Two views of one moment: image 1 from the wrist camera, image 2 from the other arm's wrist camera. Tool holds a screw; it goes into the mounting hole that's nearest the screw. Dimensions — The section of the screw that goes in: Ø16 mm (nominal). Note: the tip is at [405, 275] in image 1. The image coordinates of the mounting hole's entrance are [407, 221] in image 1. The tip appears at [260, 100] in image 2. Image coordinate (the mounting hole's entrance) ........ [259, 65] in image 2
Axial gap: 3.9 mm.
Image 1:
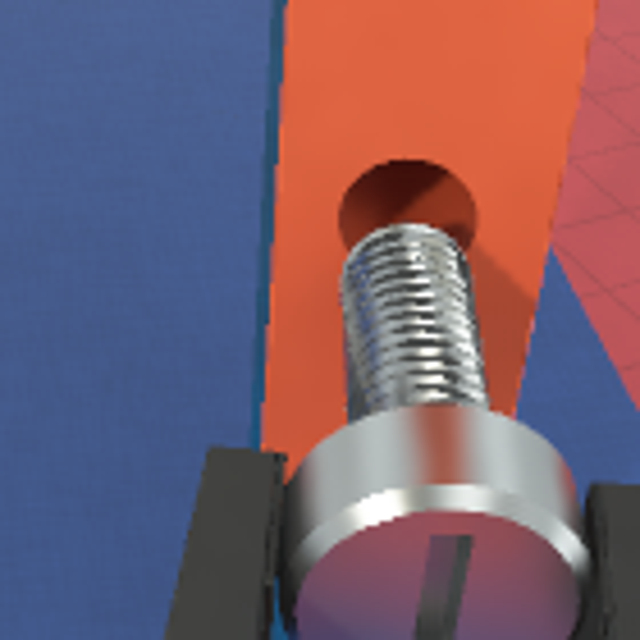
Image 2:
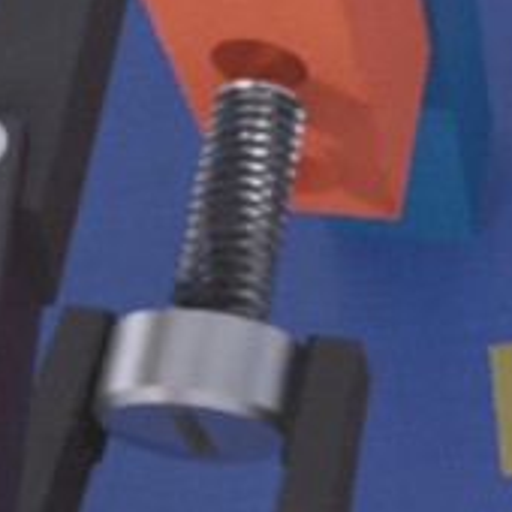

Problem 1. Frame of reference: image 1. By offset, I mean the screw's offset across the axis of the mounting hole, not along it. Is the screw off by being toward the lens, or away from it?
Away from the lens, 5 mm.
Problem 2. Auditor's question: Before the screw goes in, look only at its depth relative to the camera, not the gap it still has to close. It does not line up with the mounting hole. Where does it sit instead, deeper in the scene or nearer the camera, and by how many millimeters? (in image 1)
Deeper in the scene, 5 mm
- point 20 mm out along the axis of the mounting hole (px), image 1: [409, 320]
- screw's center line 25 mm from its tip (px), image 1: [418, 408]
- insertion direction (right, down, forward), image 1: [-0.02, -0.71, 0.70]
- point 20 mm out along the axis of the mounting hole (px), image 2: [231, 172]
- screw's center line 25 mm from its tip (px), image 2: [233, 238]
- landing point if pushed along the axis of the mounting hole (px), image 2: [266, 80]
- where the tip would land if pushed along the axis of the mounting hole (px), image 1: [405, 257]
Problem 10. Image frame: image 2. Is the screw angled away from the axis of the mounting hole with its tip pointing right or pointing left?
left
